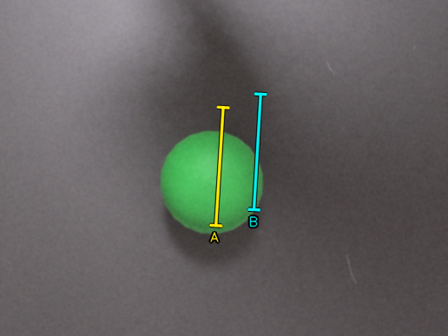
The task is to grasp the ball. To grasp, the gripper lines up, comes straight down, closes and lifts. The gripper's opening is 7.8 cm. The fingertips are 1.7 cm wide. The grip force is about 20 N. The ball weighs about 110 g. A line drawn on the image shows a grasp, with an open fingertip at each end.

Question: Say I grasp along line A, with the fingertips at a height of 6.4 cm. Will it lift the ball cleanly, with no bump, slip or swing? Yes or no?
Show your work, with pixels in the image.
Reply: Open fingertips: (215, 225) and (223, 107)
Way in: clear.
The fingers overlap it by 0.7 cm from their tips.
They meet a corner or a slope.
That's too steep for friction to hold.
Answer: No
